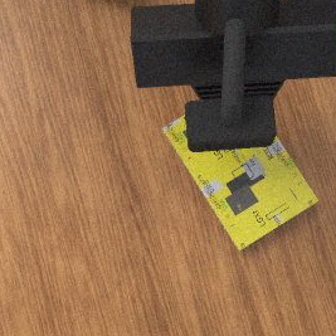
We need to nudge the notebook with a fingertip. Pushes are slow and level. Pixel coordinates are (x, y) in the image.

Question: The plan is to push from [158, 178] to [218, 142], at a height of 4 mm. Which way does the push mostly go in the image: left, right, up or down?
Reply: right

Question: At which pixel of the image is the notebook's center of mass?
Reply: [239, 165]

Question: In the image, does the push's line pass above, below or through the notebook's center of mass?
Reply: Above it

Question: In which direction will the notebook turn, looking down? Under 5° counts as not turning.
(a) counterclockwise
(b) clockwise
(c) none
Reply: b
